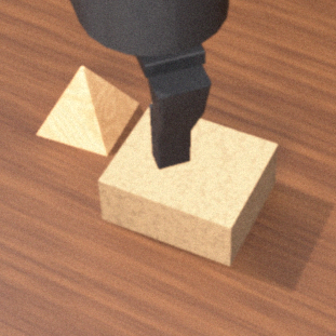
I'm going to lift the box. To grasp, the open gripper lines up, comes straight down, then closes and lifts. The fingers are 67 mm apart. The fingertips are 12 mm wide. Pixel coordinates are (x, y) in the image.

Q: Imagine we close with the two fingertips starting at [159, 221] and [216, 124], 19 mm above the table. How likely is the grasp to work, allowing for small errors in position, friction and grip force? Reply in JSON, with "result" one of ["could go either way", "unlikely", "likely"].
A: {"result": "likely"}
